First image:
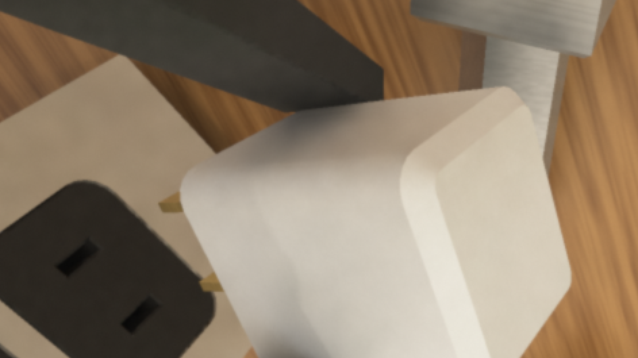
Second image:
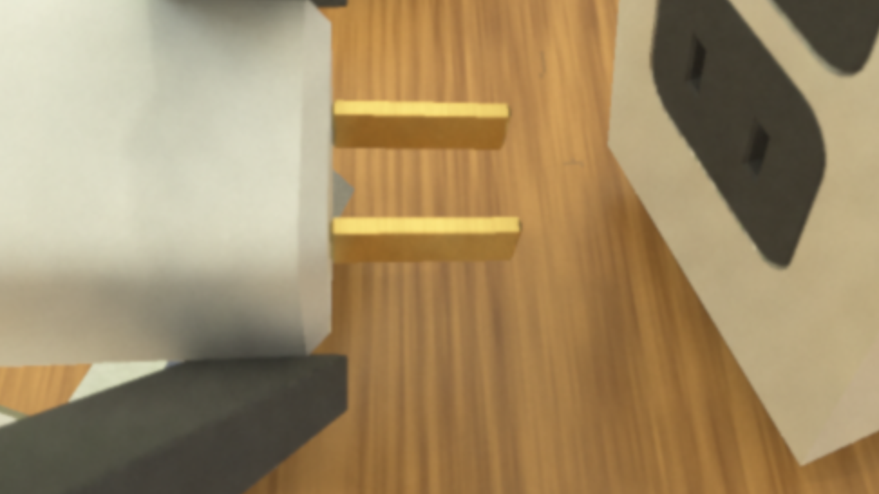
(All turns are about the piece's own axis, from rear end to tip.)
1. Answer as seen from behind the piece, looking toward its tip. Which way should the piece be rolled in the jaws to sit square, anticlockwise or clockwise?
clockwise
